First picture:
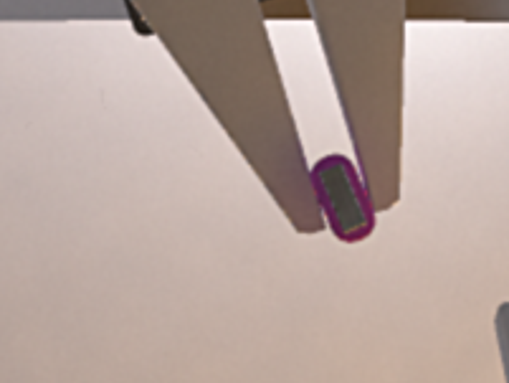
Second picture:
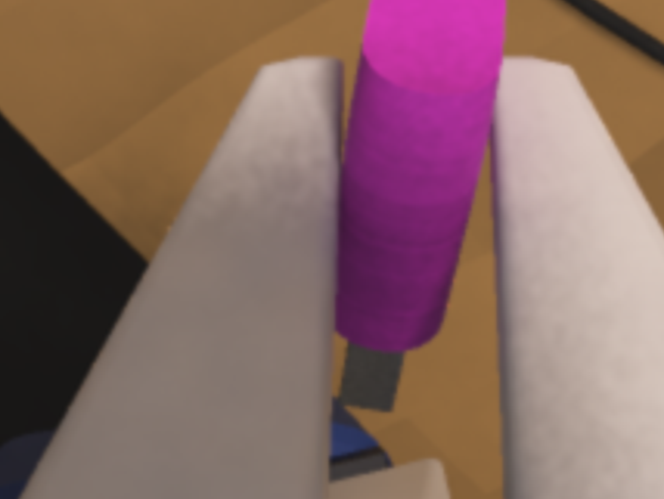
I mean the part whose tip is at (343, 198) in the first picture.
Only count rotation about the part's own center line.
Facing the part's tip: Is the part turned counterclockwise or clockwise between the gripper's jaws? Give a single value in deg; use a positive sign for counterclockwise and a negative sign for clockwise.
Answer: 5
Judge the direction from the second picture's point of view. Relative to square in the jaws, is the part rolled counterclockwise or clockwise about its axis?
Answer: clockwise
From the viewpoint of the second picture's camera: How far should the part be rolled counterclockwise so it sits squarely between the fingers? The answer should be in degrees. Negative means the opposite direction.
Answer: 5
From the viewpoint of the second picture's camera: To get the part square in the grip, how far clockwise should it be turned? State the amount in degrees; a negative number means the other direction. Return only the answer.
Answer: -5
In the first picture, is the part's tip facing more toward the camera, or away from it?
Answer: toward
